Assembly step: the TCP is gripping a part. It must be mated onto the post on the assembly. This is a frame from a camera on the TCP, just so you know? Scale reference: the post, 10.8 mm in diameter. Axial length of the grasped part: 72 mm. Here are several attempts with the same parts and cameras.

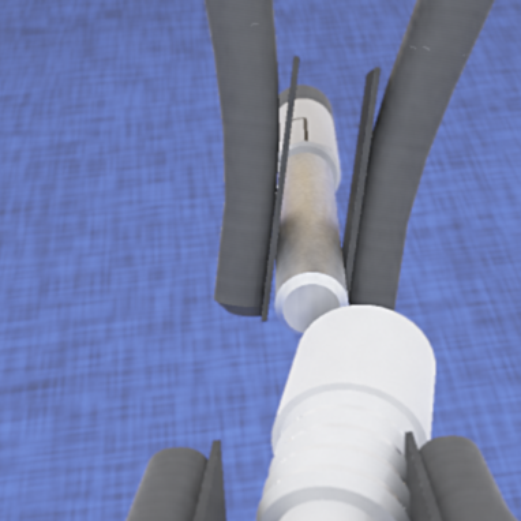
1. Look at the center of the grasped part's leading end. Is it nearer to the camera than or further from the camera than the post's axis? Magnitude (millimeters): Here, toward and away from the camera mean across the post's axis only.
8.5 mm further
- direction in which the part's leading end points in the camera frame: [0.16, -0.51, 0.85]

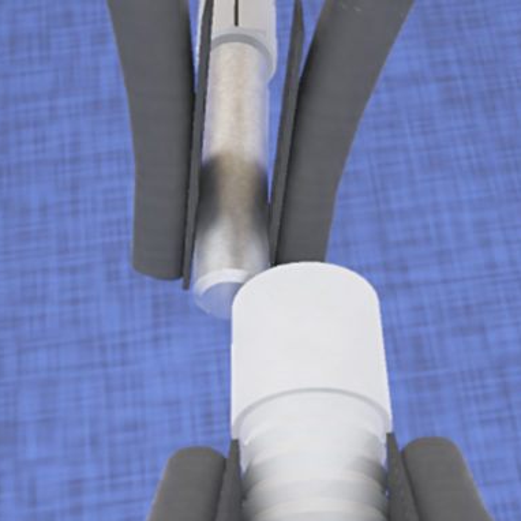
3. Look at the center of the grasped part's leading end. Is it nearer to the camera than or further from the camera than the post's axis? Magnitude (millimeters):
1.2 mm further
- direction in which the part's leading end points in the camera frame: [-0.04, -0.79, 0.61]

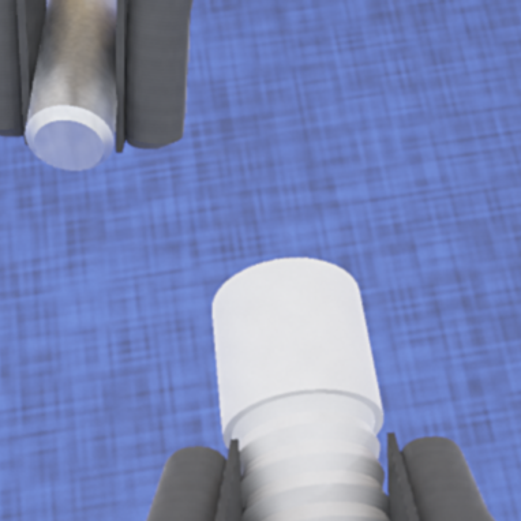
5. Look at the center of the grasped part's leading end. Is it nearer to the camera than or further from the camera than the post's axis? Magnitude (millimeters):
18.0 mm further
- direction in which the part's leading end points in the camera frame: [-0.13, -0.82, 0.55]

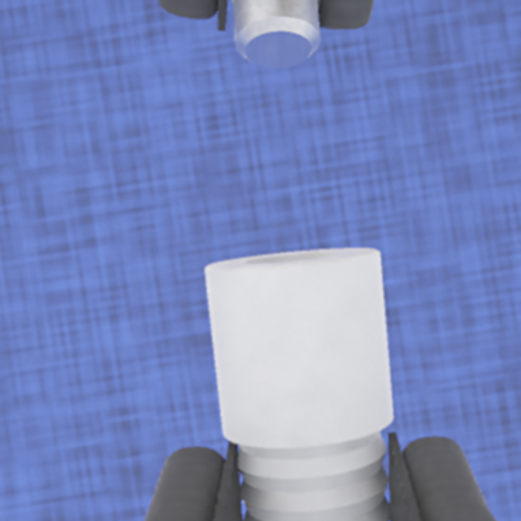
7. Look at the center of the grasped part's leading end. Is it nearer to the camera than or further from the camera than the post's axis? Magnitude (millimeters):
1.5 mm nearer
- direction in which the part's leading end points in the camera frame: [-0.09, -0.98, -0.15]

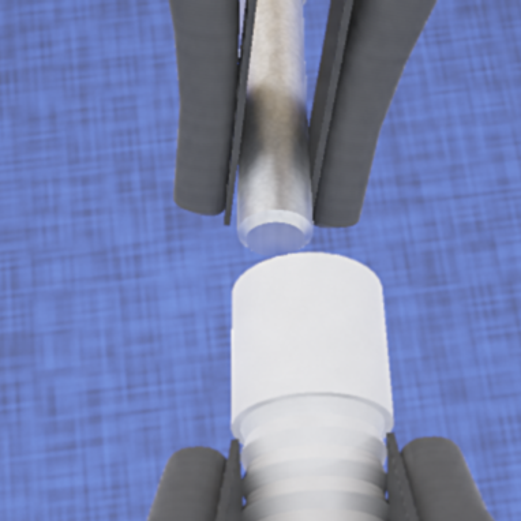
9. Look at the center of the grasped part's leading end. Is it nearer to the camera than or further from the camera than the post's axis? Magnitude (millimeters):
0.0 mm
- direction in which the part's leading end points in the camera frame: [-0.04, -0.86, 0.50]

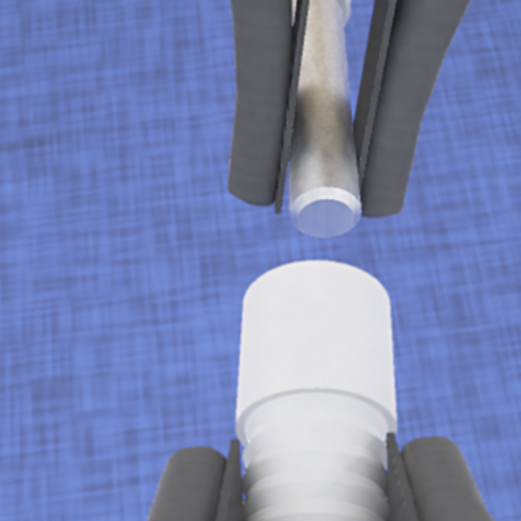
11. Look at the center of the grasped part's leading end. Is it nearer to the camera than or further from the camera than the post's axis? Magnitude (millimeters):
0.2 mm further
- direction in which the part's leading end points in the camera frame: [0.01, -0.80, 0.59]

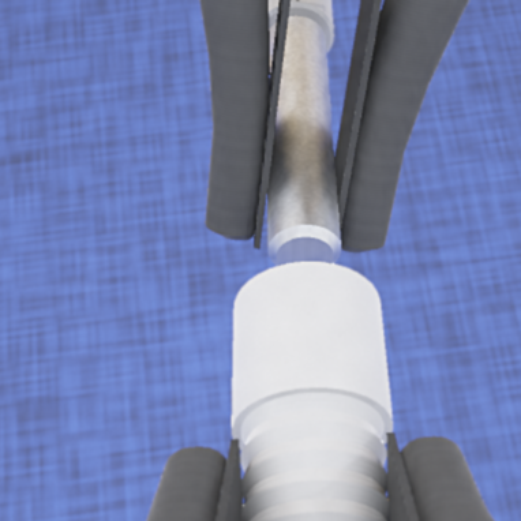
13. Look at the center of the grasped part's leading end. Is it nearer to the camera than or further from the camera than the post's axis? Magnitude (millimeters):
0.0 mm
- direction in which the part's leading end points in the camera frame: [-0.04, -0.80, 0.60]

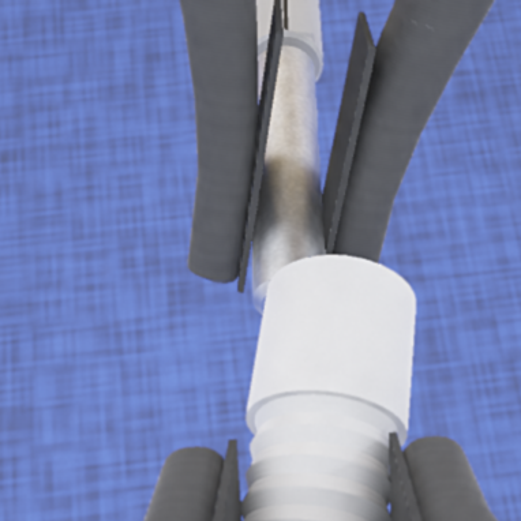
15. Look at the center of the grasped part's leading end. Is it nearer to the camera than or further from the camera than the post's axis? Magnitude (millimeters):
3.8 mm nearer
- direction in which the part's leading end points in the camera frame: [0.12, -0.84, 0.52]
